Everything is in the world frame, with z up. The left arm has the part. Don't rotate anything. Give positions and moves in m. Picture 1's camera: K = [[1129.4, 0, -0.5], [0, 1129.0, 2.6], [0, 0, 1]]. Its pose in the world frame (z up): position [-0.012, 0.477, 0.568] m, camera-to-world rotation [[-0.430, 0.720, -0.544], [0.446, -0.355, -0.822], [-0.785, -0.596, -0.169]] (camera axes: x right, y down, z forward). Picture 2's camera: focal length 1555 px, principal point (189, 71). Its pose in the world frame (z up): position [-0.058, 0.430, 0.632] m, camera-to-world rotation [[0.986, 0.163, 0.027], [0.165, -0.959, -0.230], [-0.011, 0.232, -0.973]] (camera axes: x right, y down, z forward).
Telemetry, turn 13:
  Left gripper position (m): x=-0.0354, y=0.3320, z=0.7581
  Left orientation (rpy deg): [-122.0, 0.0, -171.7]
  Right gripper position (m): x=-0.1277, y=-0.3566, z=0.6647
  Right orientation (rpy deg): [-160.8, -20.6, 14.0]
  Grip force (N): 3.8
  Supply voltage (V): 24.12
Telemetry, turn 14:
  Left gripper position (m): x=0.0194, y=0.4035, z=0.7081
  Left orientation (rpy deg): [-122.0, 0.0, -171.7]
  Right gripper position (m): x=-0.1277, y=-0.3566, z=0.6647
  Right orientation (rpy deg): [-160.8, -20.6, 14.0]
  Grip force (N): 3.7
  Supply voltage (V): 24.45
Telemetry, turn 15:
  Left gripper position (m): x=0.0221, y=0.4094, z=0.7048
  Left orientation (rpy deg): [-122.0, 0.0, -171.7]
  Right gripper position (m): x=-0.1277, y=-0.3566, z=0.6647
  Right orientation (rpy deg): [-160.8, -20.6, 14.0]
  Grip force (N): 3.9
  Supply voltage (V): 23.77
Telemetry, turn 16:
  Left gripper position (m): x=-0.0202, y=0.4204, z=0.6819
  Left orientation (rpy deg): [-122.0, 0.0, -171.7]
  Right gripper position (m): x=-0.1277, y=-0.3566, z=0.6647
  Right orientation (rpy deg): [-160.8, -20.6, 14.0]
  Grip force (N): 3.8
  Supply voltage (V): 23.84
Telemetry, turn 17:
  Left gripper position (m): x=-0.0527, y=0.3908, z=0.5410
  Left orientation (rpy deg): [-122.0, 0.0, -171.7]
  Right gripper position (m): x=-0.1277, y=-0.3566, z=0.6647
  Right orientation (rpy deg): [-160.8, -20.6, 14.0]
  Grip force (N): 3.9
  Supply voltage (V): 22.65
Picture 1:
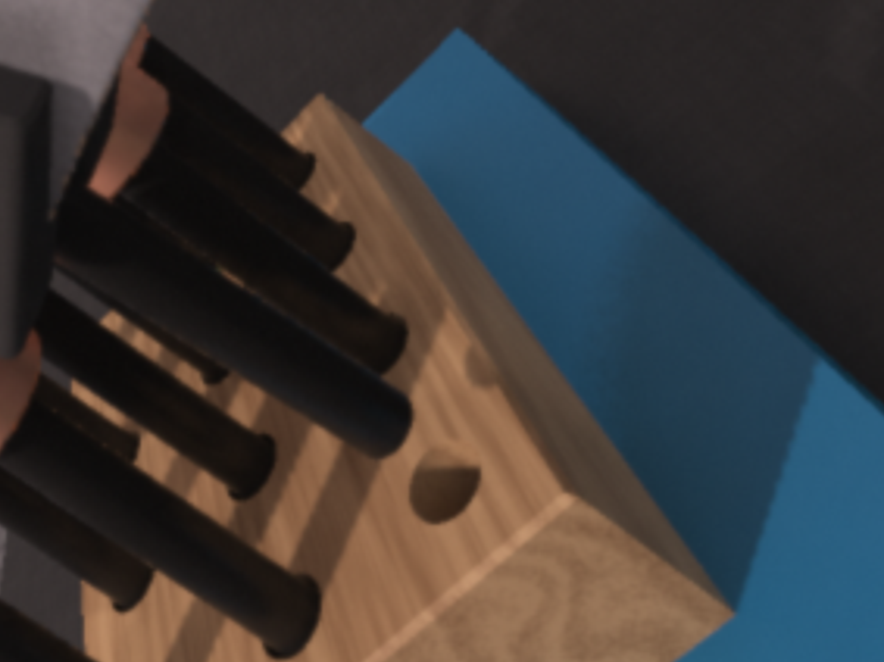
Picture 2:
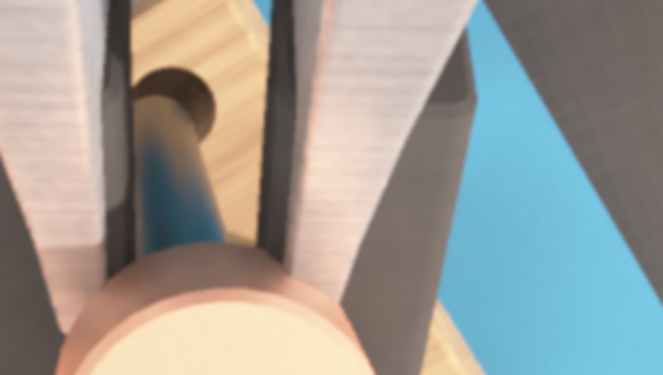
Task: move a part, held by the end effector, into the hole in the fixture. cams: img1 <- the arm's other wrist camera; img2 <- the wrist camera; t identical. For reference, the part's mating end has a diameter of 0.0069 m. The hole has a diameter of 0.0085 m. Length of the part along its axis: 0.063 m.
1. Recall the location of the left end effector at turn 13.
x=-0.0354, y=0.3320, z=0.7581
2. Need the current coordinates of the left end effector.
x=-0.0527, y=0.3908, z=0.5410
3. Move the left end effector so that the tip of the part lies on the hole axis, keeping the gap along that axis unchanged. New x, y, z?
x=-0.0515, y=0.3911, z=0.5410
